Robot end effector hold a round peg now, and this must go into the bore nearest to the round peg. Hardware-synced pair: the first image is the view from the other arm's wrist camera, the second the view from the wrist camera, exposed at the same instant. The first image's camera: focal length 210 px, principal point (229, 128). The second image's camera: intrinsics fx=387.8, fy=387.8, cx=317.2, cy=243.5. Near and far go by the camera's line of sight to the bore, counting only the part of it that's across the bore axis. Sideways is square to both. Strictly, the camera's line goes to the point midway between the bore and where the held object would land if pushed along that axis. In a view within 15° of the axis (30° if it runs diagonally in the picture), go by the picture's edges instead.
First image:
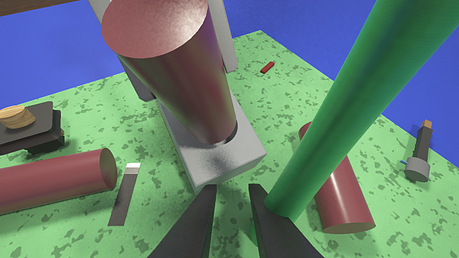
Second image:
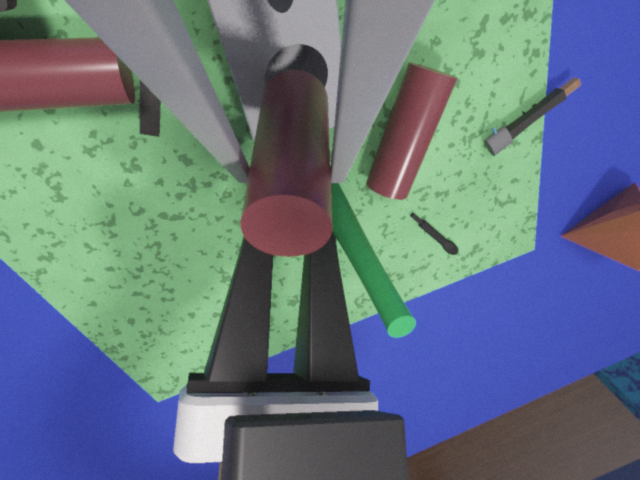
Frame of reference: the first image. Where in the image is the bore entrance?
(215, 124)
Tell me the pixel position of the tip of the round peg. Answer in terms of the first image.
(211, 120)
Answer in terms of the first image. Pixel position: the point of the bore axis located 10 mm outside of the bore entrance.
(216, 117)
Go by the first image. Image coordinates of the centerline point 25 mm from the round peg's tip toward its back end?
(202, 102)
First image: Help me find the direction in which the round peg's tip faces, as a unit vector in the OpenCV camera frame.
[0.13, 0.34, 0.93]
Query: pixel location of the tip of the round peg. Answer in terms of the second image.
(295, 102)
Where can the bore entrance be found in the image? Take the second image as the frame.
(296, 78)
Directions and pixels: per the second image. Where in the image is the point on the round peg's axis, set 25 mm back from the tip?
(293, 133)
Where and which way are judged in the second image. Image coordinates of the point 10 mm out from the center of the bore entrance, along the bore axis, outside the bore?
(302, 88)
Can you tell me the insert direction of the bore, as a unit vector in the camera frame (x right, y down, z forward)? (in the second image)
[-0.28, -0.73, 0.62]
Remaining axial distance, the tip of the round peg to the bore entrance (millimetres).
15.1 mm
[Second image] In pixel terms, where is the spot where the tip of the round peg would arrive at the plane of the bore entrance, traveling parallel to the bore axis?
(287, 86)
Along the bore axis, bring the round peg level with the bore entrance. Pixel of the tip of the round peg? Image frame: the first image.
(210, 130)
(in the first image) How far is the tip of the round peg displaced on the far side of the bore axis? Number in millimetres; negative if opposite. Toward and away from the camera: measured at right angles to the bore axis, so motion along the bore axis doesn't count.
-5.2
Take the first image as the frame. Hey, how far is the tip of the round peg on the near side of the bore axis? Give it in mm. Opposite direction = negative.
5.2
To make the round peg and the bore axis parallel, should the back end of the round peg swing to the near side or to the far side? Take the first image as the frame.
far side
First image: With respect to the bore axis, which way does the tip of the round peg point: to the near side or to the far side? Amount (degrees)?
8° to the far side
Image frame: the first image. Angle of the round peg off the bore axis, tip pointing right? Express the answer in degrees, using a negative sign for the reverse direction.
15
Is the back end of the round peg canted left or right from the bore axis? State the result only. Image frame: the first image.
left
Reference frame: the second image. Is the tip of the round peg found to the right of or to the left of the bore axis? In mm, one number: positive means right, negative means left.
-5.8
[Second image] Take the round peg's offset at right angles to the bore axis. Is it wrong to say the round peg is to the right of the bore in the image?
Yes
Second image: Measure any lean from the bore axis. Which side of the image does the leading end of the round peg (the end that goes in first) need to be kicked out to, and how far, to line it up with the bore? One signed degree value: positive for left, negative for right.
15°
